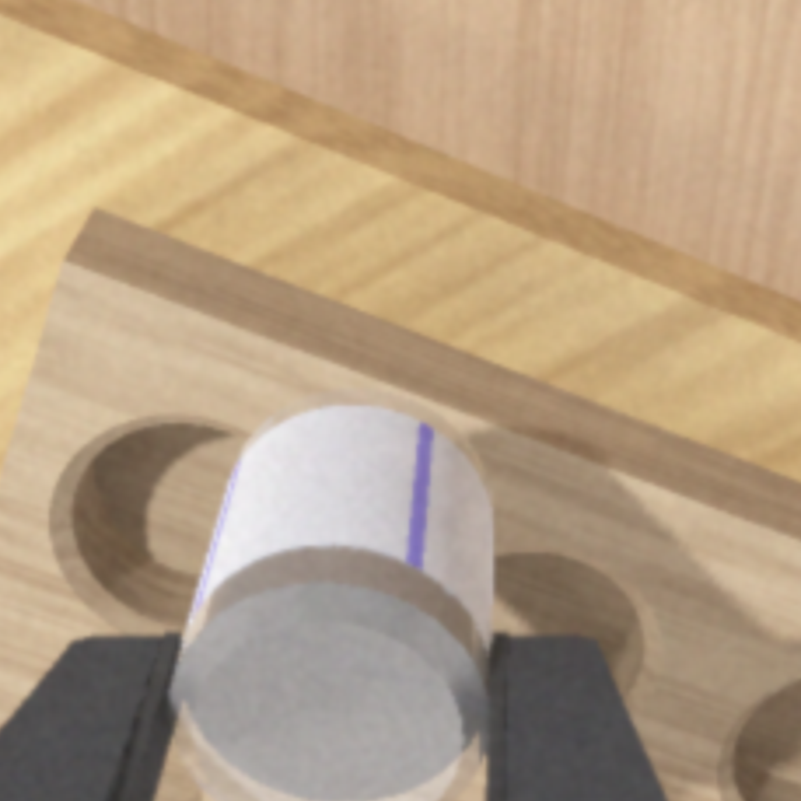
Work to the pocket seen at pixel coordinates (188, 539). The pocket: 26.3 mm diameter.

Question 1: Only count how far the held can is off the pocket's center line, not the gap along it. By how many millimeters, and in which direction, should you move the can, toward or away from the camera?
24.0 mm away from the camera
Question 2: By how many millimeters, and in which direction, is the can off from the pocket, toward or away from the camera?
24.0 mm toward the camera
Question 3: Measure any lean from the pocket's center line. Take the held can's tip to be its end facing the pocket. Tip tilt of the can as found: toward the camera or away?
As found, the tip is tilted 2° away from the camera.
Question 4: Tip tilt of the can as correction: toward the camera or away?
As correction, the tip should be tilted 2° toward the camera.
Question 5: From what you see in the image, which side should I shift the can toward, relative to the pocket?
The left
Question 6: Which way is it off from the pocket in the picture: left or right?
Right
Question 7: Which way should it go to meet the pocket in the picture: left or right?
Left
